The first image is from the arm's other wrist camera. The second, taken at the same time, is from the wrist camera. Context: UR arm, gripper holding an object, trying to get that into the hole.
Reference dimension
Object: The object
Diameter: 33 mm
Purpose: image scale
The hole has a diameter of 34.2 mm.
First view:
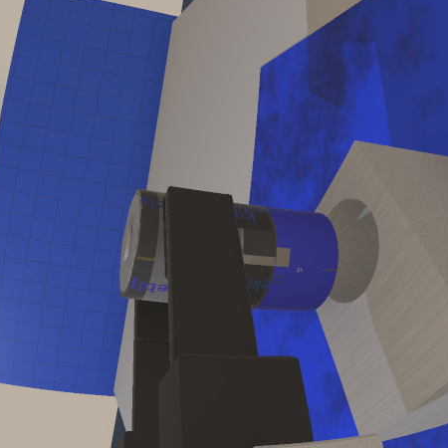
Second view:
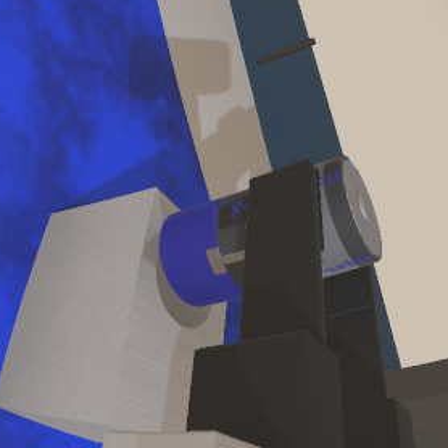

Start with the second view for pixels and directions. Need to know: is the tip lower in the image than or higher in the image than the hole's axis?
Higher

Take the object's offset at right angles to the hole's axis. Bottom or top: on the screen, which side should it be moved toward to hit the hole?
bottom

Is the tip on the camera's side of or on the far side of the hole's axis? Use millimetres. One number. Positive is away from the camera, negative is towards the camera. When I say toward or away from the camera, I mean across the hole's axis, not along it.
-6

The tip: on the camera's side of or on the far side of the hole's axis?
Camera's side

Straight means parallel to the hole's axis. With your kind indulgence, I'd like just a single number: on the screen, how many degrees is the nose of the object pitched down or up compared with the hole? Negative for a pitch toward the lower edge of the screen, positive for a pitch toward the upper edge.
-3°
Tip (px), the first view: [312, 261]
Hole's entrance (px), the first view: [345, 250]
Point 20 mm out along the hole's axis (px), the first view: [292, 247]
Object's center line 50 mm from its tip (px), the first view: [165, 247]
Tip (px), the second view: [189, 259]
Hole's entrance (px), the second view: [186, 280]
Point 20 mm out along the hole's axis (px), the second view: [236, 272]
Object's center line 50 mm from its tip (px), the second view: [328, 219]
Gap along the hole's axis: 7 mm
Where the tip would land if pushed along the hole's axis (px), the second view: [172, 262]
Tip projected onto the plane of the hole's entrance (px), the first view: [329, 262]

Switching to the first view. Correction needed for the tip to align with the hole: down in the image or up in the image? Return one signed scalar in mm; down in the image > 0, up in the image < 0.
-4

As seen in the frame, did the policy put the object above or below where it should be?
Below
